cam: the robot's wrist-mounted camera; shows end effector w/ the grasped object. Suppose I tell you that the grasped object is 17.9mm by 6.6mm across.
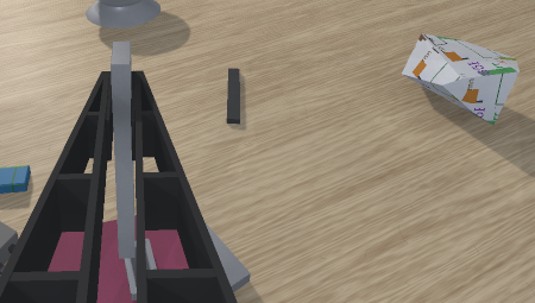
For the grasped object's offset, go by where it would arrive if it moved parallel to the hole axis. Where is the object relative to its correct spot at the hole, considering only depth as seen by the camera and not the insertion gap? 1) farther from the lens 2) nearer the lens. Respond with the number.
1
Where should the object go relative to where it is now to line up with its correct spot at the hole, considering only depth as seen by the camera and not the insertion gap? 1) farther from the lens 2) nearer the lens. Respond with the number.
2
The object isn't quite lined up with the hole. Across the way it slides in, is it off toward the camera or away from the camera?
away
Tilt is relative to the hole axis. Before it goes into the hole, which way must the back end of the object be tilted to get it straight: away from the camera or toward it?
The back end must be tilted 4° toward the camera.
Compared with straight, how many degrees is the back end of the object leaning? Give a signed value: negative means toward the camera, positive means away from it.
+4°
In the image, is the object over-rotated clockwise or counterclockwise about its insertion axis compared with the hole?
clockwise
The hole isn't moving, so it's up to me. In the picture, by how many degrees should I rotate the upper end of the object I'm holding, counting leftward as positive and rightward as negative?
3°
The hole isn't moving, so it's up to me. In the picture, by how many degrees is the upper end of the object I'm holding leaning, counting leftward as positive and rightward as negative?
-3°
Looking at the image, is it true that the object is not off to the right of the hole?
Yes
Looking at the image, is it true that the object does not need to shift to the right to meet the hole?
No
